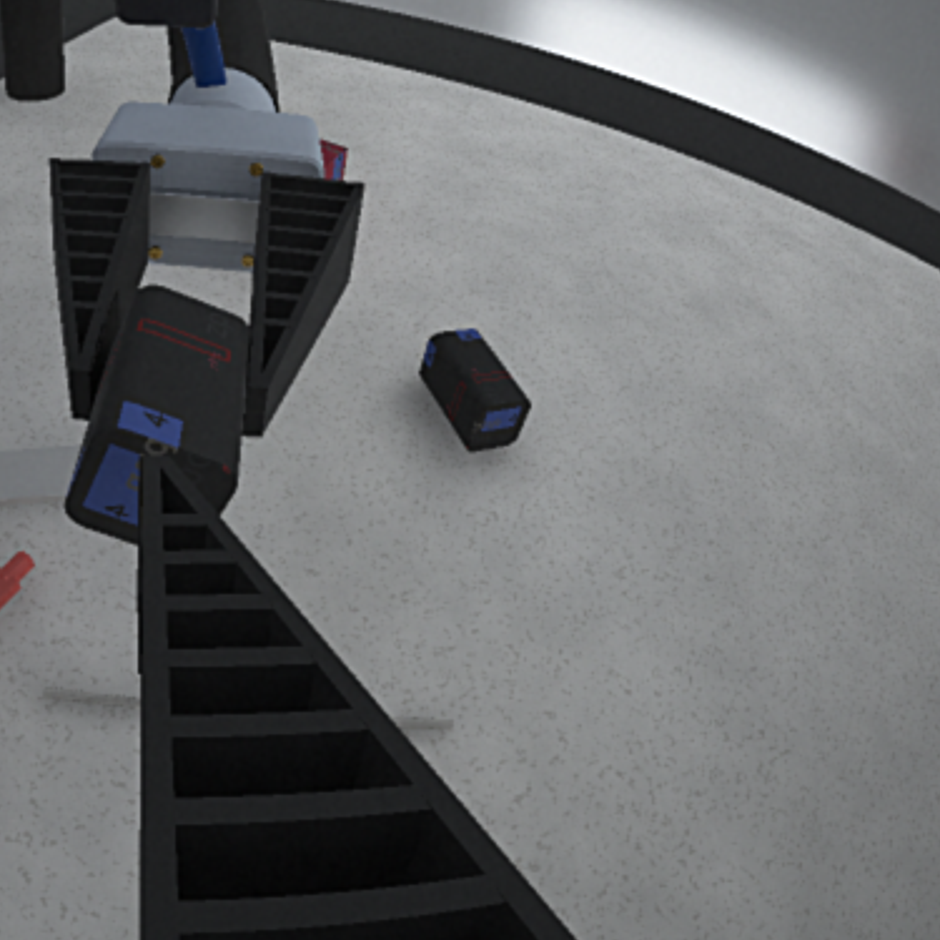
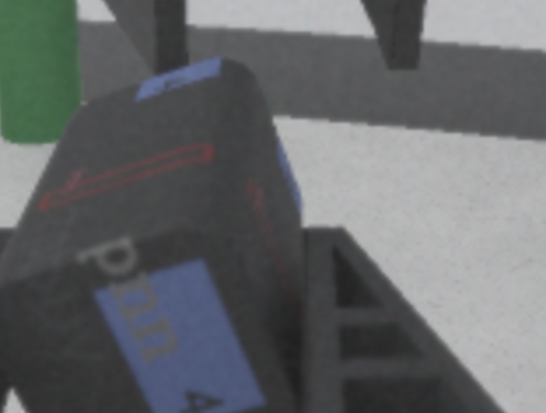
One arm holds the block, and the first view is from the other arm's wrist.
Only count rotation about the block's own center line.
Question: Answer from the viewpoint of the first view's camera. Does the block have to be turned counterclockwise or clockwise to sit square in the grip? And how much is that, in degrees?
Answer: 19° counterclockwise
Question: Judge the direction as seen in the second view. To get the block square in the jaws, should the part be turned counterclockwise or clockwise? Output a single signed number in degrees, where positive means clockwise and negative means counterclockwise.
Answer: +19
